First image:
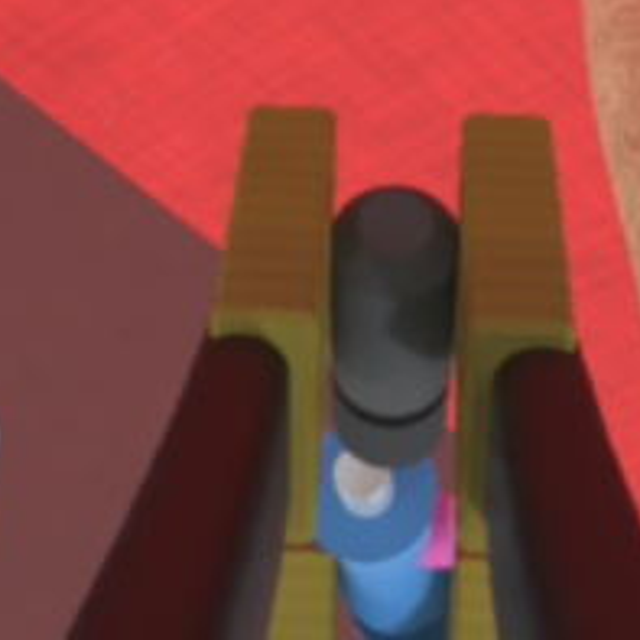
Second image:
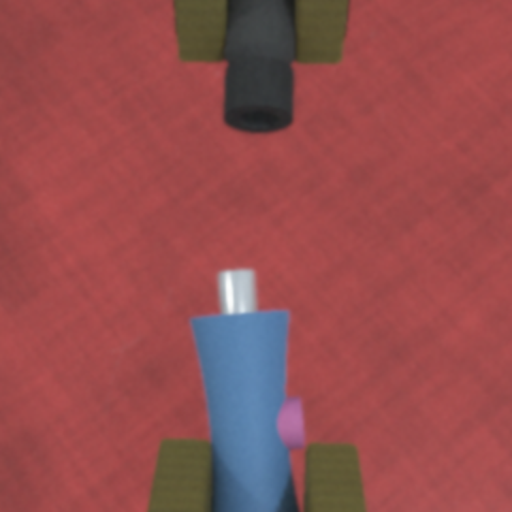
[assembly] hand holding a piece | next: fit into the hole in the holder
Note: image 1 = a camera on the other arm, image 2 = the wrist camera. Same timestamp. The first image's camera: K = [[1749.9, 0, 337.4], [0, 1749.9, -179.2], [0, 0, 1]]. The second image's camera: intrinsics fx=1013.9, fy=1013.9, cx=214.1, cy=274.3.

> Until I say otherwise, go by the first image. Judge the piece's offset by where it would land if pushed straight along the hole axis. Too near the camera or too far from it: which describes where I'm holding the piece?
Too far from it.
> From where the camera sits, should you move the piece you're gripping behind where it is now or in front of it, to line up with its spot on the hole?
In front
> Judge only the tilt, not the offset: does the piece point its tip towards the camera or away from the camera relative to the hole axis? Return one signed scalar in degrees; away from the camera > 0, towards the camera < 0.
-10
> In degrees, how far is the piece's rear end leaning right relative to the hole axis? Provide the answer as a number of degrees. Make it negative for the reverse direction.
6
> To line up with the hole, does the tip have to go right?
Yes
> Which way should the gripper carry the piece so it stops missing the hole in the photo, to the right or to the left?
It should carry it to the right.
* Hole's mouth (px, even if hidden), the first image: (389, 414)
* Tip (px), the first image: (360, 471)
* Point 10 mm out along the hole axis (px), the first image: (387, 477)
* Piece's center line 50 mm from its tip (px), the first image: (412, 607)
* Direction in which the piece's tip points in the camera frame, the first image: [-0.12, -0.58, -0.81]
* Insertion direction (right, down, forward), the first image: [-0.01, -0.72, -0.70]
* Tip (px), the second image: (236, 272)
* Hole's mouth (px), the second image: (258, 119)
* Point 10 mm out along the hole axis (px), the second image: (256, 199)
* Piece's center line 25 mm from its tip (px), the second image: (253, 486)
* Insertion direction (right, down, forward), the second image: [0.03, -0.97, 0.26]
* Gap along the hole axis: 18 mm
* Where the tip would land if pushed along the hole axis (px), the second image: (240, 132)
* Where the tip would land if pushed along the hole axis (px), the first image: (361, 362)
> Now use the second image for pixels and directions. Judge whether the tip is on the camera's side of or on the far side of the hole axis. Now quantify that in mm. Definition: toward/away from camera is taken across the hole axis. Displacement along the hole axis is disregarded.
Far side, 4 mm
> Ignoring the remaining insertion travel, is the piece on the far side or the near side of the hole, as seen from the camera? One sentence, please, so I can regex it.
It is on the far side.
